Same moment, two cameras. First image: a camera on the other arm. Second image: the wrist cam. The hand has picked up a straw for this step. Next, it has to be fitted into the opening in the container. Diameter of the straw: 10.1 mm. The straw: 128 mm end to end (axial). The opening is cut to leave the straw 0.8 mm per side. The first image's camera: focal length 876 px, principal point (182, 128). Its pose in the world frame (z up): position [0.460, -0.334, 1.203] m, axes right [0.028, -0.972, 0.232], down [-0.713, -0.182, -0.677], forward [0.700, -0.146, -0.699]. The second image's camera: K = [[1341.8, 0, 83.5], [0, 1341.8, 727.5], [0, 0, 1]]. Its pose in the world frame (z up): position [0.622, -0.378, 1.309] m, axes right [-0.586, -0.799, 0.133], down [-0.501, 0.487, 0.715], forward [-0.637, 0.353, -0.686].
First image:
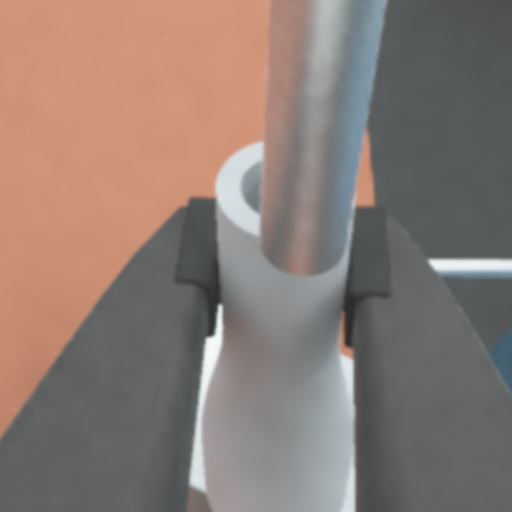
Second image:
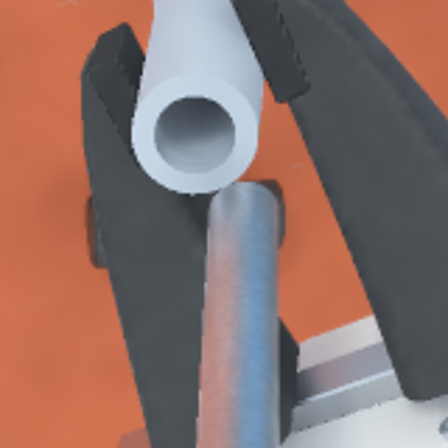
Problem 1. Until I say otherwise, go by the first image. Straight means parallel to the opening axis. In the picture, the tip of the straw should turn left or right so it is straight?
right
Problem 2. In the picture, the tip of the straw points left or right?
left
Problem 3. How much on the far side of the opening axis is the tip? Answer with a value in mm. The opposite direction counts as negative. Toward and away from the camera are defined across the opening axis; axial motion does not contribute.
-11.8
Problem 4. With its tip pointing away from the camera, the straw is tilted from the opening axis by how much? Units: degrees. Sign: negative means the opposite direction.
2
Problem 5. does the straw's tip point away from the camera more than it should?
yes
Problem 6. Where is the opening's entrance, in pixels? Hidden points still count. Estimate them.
(285, 187)
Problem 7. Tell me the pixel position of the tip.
(302, 240)
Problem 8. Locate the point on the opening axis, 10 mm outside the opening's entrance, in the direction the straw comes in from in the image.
(287, 130)
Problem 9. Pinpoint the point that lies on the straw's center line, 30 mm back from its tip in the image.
(323, 39)
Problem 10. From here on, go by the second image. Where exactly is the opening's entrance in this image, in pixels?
(194, 136)
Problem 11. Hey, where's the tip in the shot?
(243, 213)
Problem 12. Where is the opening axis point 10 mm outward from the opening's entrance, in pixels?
(188, 175)
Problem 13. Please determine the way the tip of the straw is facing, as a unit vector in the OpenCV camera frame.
[0.08, -0.82, 0.57]
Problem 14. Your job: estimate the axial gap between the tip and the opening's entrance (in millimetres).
3.7 mm
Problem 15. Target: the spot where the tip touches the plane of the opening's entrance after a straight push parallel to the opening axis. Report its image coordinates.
(245, 198)
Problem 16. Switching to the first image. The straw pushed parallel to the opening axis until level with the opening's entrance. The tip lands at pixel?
(301, 260)
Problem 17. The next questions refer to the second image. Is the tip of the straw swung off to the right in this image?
No.
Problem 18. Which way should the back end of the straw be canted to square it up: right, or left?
It should be canted left.
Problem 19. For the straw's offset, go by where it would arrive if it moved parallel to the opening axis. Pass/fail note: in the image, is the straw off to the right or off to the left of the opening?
Off to the right
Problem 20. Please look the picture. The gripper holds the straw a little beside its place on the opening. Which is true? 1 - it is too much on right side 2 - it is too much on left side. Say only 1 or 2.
1
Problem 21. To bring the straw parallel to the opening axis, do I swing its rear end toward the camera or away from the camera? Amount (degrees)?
Toward, 1 deg
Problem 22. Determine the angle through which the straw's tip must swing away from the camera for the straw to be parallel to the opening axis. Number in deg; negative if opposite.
1
